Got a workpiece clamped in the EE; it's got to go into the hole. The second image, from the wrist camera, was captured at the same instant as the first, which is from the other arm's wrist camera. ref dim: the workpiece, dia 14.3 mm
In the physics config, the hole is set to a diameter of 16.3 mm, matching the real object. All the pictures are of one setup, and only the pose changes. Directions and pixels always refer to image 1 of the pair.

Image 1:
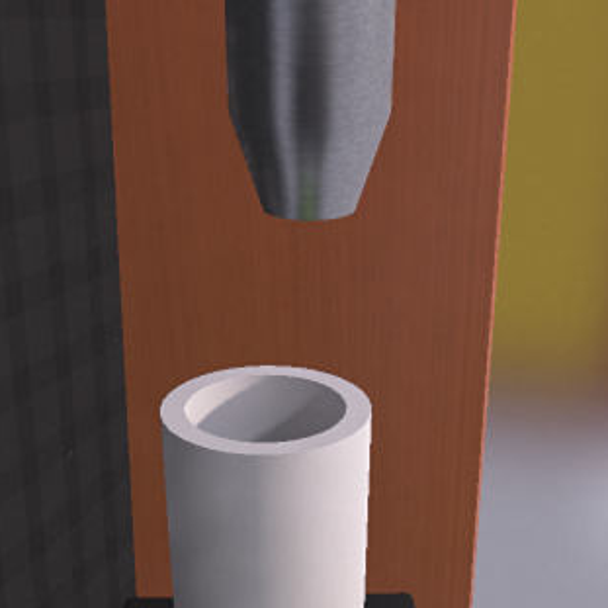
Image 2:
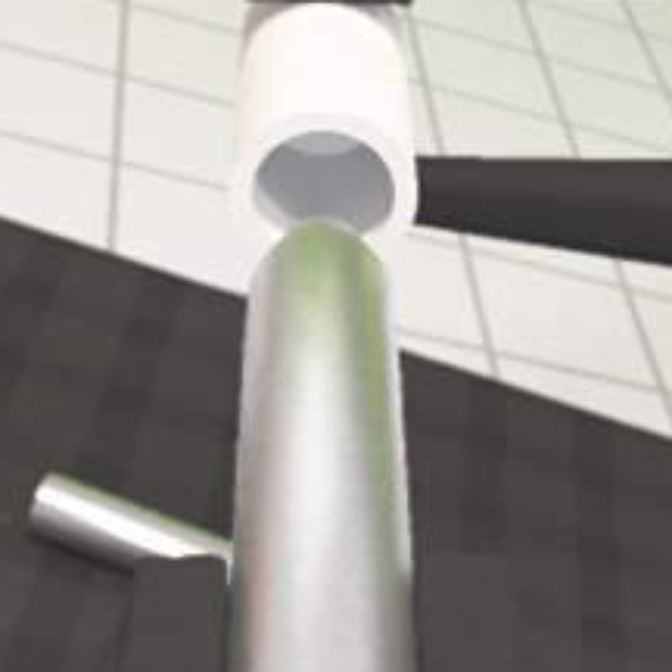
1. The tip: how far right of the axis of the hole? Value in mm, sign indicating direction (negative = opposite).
4.2
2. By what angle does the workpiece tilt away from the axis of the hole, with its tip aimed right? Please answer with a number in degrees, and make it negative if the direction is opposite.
0
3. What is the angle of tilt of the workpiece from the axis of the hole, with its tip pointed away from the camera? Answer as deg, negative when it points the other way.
0
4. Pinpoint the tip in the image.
(308, 208)
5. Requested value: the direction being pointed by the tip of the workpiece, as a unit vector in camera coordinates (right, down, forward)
[0.01, 0.86, 0.50]

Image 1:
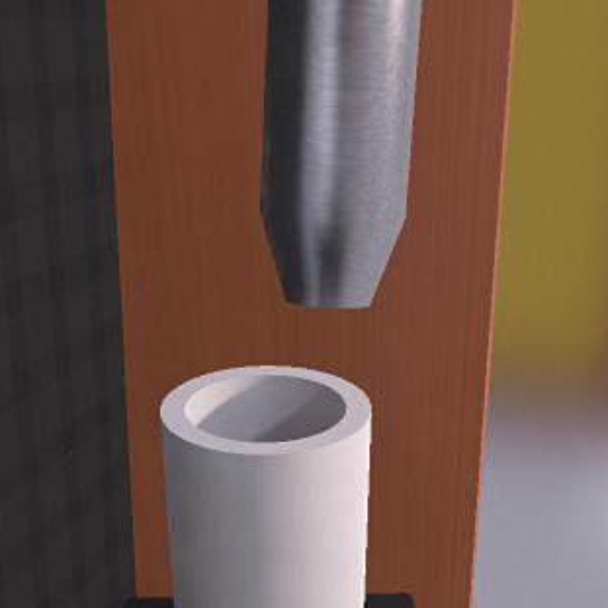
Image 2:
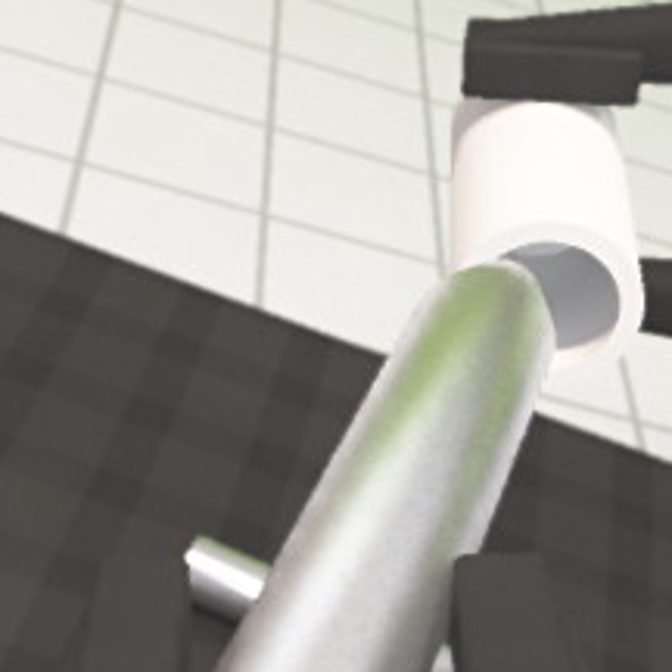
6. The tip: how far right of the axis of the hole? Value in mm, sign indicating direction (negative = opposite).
6.2
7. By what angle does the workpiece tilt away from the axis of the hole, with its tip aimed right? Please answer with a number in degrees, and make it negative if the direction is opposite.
-3
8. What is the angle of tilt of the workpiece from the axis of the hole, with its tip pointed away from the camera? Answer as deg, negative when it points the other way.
-13
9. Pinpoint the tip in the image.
(327, 302)
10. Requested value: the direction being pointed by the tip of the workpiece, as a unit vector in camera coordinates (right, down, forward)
[-0.04, 0.95, 0.30]

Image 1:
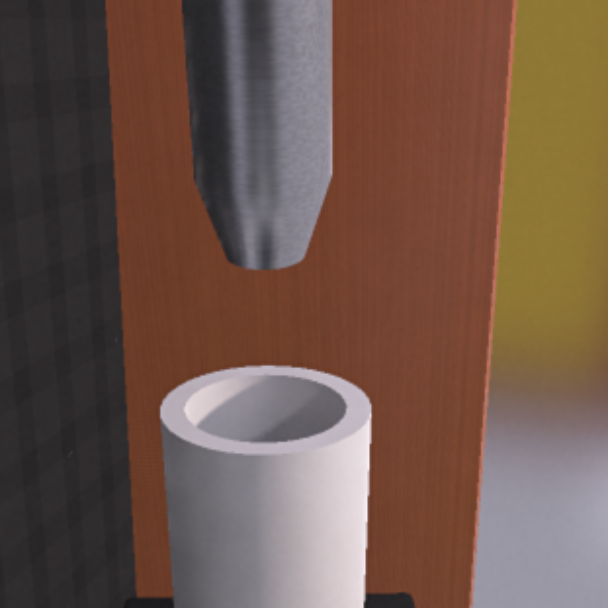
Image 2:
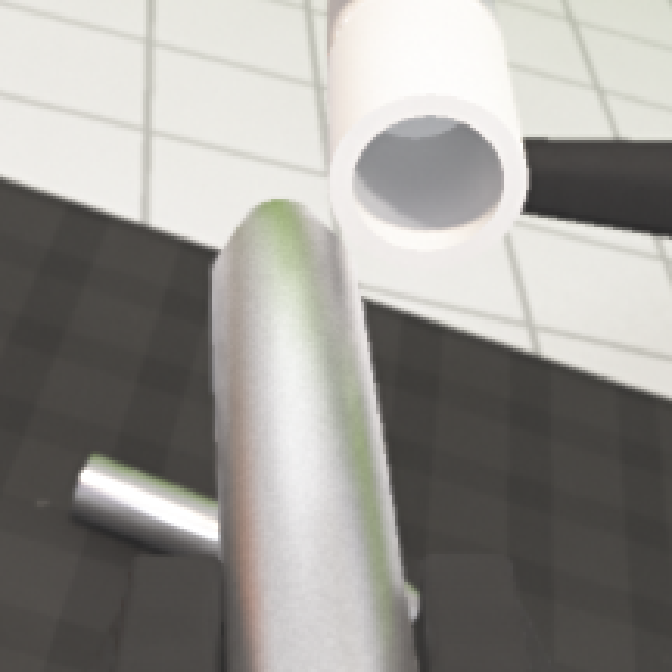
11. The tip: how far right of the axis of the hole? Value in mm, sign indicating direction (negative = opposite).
0.2
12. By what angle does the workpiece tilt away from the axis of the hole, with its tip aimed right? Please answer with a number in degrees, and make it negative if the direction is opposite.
1
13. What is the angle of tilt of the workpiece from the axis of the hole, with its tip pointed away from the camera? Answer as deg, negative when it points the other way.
4
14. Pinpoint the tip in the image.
(265, 254)
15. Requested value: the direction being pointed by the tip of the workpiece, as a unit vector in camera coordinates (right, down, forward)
[0.02, 0.83, 0.56]
